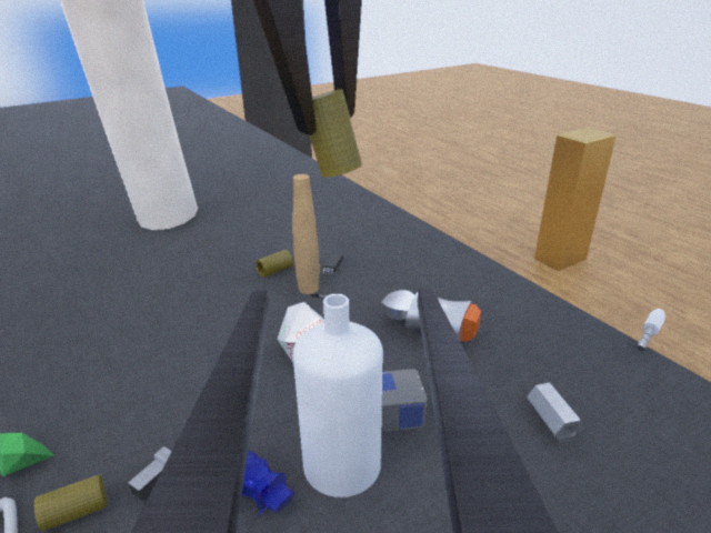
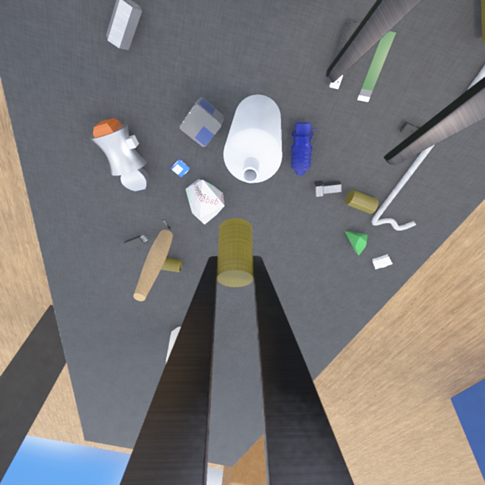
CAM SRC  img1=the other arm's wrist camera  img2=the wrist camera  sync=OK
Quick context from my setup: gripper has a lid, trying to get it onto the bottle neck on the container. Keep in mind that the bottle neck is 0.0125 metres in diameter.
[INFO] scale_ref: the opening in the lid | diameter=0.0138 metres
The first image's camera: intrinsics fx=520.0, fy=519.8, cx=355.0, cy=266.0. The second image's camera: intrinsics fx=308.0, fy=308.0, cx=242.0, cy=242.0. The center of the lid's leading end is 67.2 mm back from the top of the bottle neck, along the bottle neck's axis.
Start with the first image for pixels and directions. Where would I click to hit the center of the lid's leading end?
(341, 169)
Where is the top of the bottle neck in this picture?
(336, 300)
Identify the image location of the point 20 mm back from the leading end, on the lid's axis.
(328, 123)
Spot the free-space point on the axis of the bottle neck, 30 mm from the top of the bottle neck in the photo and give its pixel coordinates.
(334, 247)
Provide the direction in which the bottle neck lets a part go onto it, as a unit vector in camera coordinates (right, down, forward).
[0.01, 0.86, 0.50]
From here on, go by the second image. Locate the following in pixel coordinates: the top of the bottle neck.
(249, 175)
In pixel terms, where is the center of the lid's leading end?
(235, 228)
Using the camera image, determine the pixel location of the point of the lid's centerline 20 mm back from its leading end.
(235, 259)
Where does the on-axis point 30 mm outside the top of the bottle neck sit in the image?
(246, 197)
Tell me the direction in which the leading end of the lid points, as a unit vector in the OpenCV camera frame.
[0.00, -0.82, 0.57]
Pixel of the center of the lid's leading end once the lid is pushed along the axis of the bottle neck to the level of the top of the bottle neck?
(245, 171)
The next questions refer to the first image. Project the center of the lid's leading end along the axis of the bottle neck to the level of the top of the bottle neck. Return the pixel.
(345, 299)
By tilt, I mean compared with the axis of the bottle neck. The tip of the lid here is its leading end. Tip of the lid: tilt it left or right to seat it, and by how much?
Left by 14°
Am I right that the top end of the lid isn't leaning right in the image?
Yes
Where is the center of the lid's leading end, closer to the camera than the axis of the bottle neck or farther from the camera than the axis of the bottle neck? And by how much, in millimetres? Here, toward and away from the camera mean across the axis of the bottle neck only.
0.5 mm farther
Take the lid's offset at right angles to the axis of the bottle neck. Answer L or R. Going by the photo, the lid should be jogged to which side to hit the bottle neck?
L
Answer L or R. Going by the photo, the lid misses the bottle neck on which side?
R
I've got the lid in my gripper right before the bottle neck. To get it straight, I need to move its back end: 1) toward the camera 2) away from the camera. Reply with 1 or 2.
1
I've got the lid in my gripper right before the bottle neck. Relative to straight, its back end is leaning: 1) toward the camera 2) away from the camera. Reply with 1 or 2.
2
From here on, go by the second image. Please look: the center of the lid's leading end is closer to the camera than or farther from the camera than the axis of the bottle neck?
Closer
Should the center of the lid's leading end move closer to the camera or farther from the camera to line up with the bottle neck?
Farther
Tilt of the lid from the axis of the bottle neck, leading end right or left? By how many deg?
7° left
